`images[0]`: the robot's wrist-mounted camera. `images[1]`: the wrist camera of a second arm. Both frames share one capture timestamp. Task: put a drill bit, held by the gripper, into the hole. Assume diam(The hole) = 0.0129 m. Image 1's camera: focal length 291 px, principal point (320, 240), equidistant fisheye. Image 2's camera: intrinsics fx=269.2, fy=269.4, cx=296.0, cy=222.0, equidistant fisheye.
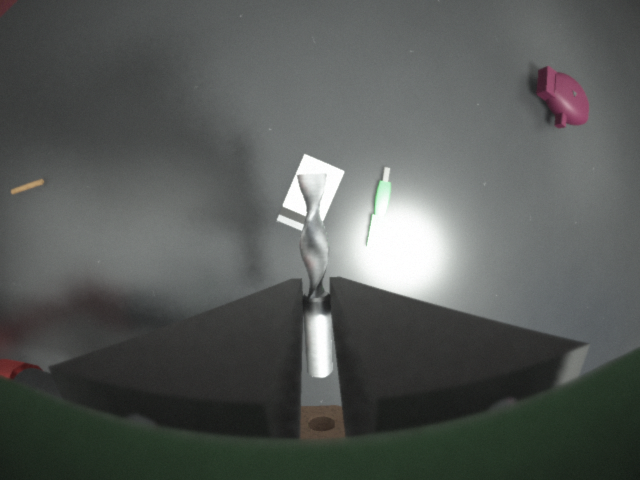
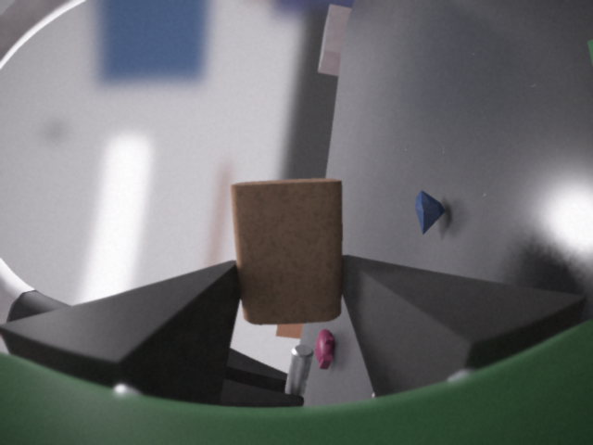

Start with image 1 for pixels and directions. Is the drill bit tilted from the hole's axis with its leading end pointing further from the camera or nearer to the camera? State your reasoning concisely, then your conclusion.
If it were straight, the drill bit would be seen about 64° from end-on
It's seen about 54° from end-on
Its back end leans 64 - 54 = 10° nearer to the camera, so its leading end points further from the camera
Answer: Further
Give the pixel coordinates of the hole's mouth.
(321, 422)
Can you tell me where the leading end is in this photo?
(319, 371)
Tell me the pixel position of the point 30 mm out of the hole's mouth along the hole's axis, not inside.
(319, 368)
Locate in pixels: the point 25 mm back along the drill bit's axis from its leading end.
(317, 322)
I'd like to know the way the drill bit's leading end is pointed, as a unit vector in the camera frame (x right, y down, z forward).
[0.04, 0.98, 0.18]
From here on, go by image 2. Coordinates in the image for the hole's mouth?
(300, 303)
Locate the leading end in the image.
(303, 349)
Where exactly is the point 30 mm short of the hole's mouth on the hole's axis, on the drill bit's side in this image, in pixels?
(302, 352)
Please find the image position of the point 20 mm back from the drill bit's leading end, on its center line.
(297, 376)
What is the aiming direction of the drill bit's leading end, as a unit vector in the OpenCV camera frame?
[0.14, -0.97, -0.18]
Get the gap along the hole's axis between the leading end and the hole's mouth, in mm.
28.2
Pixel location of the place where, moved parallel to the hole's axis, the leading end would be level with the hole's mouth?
(301, 303)
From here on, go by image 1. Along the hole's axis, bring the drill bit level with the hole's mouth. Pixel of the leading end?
(321, 421)
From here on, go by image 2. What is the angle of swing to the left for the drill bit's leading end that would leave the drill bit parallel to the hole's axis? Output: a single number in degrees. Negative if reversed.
10
